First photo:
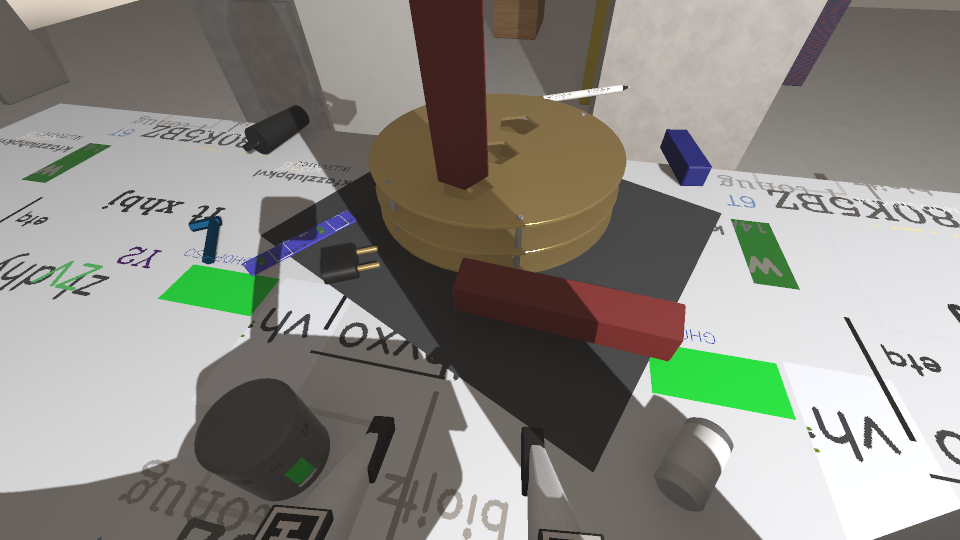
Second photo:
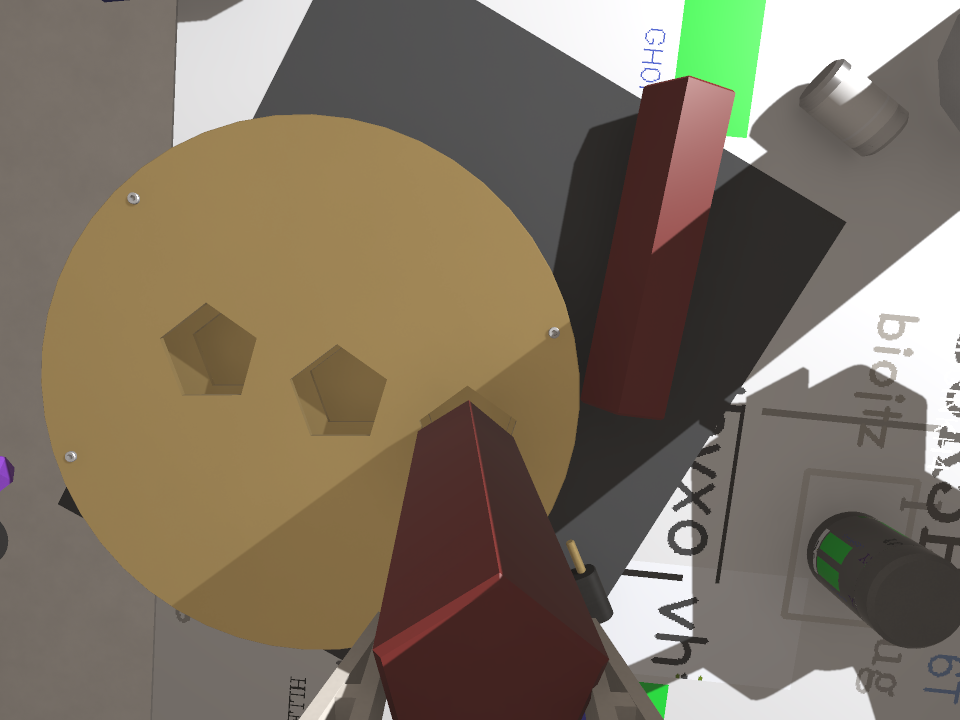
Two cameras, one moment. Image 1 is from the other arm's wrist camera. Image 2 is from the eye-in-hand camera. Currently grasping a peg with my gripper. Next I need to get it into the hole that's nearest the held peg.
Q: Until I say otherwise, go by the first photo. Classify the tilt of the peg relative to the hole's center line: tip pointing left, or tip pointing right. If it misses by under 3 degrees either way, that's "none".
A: none
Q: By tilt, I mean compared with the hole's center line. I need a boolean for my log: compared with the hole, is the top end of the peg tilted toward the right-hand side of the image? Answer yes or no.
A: no
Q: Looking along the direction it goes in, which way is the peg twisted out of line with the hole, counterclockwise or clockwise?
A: It's twisted 5° clockwise out of line.
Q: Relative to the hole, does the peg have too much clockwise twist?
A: Yes.
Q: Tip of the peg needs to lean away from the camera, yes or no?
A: No
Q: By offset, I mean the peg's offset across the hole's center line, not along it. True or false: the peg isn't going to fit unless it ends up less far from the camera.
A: True
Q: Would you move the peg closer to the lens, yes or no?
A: Yes
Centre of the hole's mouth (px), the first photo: (466, 185)
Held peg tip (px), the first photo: (462, 174)
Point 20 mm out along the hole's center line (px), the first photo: (465, 162)
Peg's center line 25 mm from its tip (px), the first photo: (460, 145)
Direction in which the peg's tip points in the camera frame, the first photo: [0.03, 0.63, 0.78]
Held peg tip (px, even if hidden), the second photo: (464, 448)
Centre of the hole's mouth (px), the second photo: (467, 436)
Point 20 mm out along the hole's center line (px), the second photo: (465, 448)
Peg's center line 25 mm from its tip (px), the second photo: (466, 467)
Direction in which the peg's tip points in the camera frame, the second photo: [-0.05, -0.12, 0.99]
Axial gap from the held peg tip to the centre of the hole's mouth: 9.1 mm
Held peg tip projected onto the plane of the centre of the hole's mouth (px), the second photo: (465, 442)
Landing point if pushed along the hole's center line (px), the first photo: (463, 185)
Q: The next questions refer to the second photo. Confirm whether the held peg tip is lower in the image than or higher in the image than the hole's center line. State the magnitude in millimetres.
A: Lower, 2.7 mm
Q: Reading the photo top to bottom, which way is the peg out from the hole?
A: Toward the bottom
